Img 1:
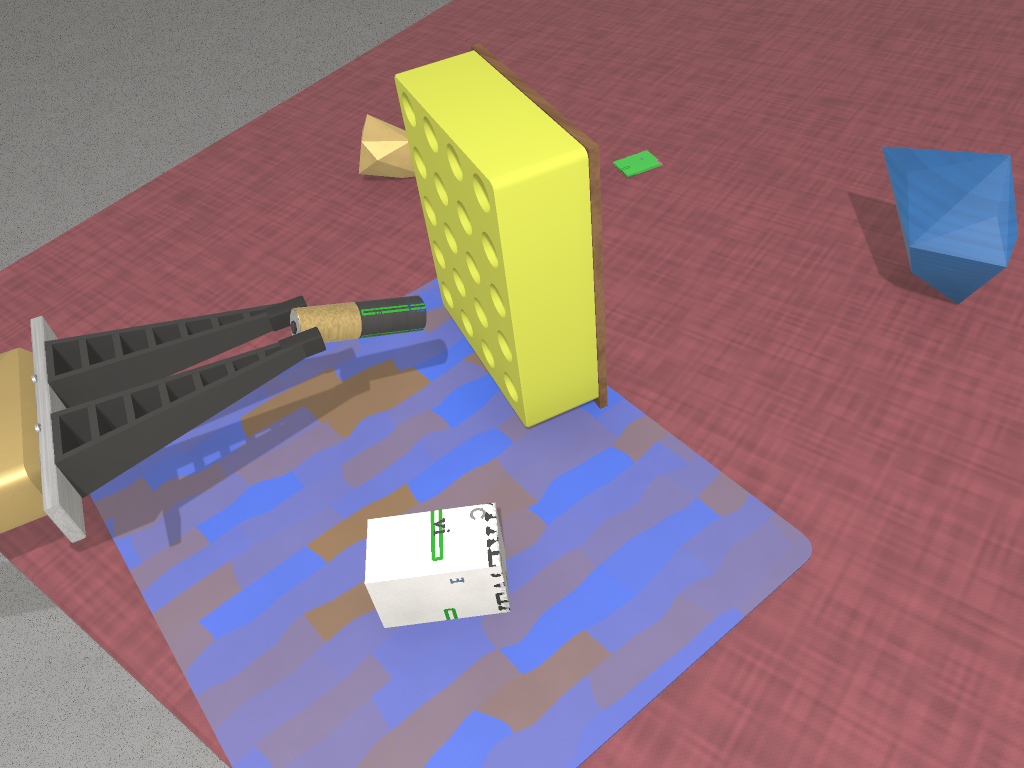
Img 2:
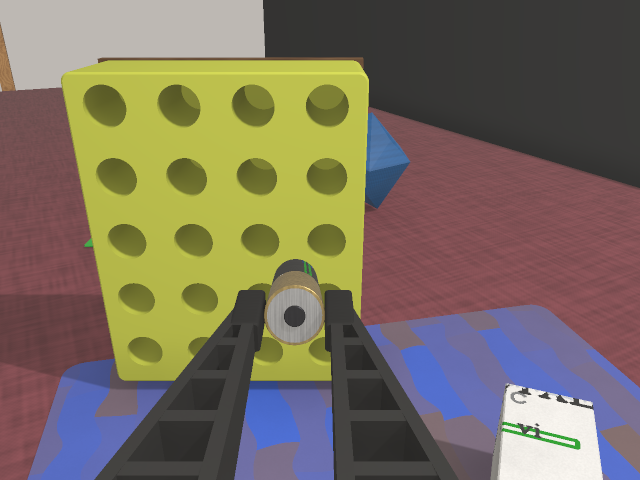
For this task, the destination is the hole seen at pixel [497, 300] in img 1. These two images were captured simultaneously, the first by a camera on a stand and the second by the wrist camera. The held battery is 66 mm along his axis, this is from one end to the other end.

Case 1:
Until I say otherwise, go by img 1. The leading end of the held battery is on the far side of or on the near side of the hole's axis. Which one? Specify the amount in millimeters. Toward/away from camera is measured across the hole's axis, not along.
Far side, 10.4 mm
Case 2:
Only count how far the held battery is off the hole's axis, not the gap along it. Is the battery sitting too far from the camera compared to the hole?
Yes
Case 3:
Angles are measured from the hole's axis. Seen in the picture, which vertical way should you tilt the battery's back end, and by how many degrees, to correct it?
Down, 13°
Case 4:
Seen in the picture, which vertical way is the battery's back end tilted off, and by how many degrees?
Up, 13°
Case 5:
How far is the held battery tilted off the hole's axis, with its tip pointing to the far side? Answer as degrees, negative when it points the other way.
15
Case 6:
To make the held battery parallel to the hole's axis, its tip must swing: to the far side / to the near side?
Near side
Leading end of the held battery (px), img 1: [419, 313]
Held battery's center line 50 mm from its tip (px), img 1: [325, 323]
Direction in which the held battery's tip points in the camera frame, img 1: [0.86, -0.15, 0.48]
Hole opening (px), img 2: [326, 241]
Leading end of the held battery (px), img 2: [295, 280]
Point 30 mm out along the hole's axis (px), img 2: [327, 270]
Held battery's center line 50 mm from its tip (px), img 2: [294, 305]
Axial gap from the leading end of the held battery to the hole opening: 38.4 mm
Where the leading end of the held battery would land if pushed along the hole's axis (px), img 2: [298, 242]
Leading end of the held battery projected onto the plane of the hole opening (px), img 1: [487, 287]
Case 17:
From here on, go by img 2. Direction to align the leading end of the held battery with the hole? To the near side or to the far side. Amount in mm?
Near side, 0.8 mm
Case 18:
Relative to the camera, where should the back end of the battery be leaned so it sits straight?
Away from the camera
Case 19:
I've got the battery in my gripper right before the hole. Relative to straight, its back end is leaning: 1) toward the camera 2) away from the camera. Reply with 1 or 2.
1
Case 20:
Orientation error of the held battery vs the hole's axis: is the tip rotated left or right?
Left
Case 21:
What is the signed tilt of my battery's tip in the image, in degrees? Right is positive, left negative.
-2°
